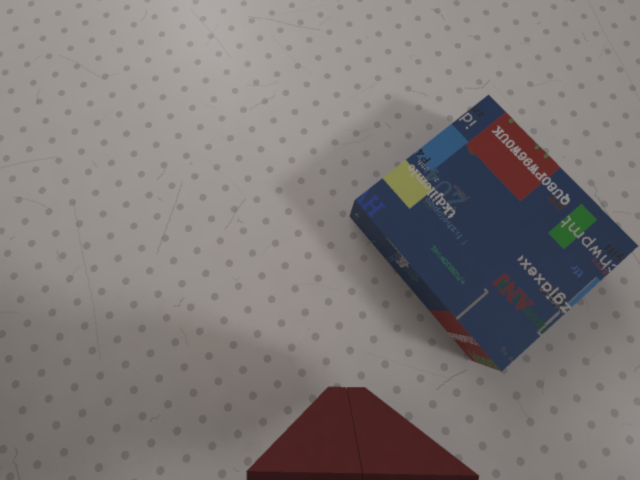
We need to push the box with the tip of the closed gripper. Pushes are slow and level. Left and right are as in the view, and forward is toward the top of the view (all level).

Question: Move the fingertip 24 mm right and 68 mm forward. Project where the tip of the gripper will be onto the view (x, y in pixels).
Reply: (405, 216)

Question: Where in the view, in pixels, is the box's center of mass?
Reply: (480, 229)

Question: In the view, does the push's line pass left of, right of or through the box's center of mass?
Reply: Left of it

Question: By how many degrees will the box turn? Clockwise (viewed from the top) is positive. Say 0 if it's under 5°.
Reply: 24

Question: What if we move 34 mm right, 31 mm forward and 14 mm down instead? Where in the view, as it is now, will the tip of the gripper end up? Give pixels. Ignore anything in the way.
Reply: (425, 312)

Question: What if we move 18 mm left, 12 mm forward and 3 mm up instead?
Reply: (293, 369)

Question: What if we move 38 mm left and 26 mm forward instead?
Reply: (240, 326)
